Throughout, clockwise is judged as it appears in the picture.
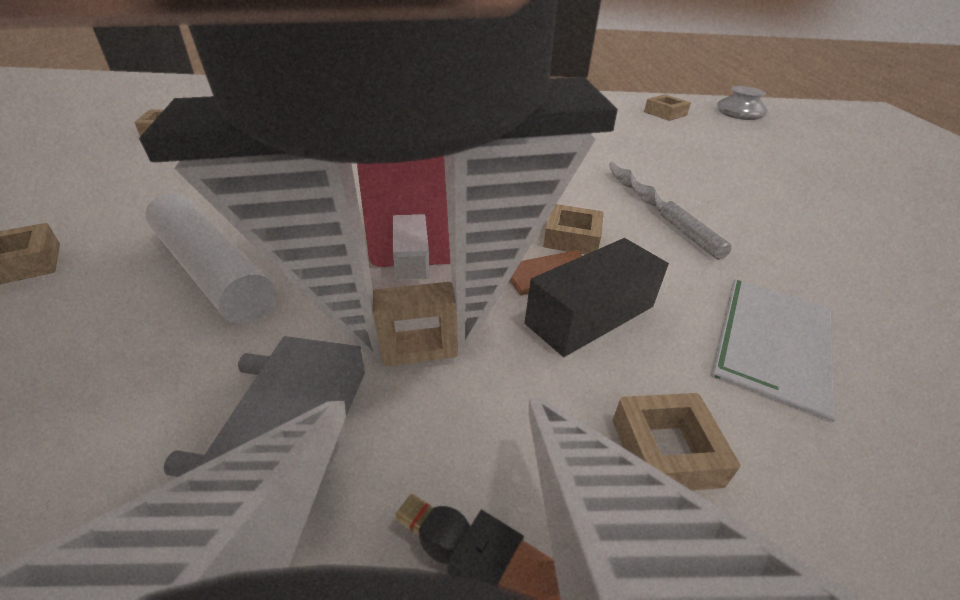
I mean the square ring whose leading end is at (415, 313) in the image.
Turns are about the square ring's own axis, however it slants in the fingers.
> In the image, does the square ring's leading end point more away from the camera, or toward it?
away
